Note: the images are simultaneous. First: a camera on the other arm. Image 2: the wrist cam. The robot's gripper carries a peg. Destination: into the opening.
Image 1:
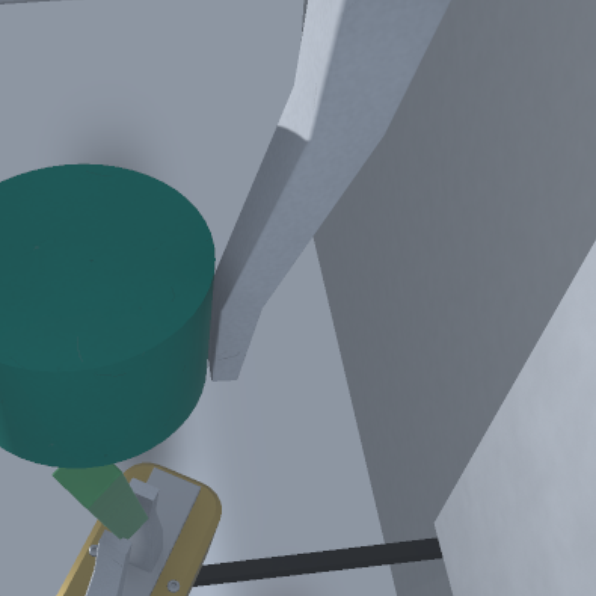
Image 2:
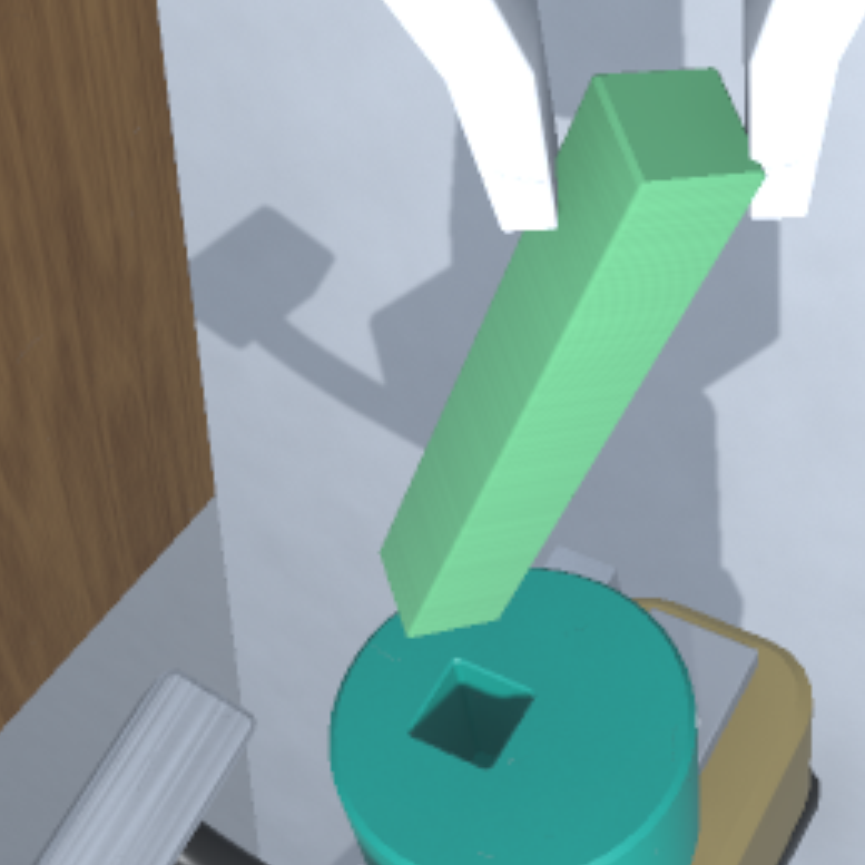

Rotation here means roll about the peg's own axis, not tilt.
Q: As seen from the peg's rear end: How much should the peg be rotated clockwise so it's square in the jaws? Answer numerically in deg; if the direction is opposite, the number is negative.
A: 20
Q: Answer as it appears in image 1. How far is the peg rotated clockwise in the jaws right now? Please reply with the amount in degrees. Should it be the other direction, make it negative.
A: 20
